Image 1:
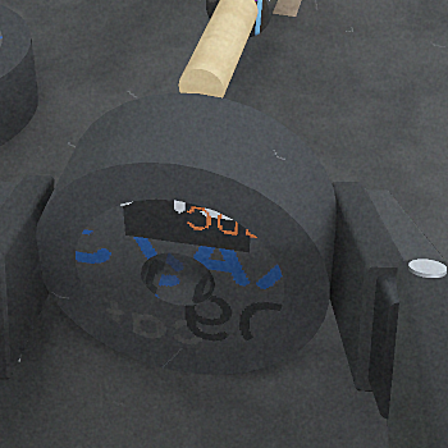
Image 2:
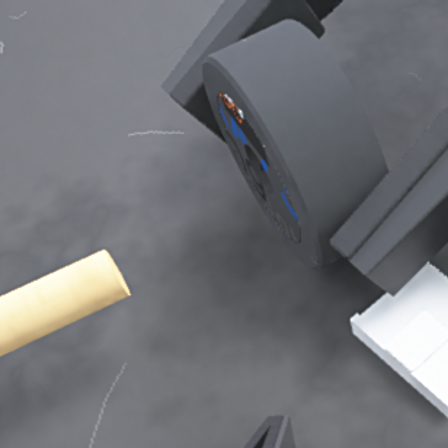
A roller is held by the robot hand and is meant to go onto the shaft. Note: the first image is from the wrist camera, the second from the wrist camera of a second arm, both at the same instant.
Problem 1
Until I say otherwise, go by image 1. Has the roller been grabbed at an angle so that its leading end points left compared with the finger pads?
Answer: No

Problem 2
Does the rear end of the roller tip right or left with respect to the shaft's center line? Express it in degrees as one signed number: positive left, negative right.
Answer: -4

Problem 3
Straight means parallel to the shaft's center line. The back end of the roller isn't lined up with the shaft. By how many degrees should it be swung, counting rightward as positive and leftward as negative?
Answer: -4°
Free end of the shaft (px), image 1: (201, 88)
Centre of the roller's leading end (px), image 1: (199, 203)
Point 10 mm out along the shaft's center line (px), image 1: (188, 116)
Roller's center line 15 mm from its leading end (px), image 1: (181, 265)
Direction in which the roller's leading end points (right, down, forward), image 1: [0.21, -0.62, 0.75]
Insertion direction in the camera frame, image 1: [0.27, -0.61, 0.74]
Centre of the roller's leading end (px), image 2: (259, 170)
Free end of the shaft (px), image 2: (117, 272)
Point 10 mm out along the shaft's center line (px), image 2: (166, 250)
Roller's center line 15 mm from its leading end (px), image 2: (322, 138)
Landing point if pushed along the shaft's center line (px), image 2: (103, 241)
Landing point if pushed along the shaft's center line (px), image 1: (241, 95)
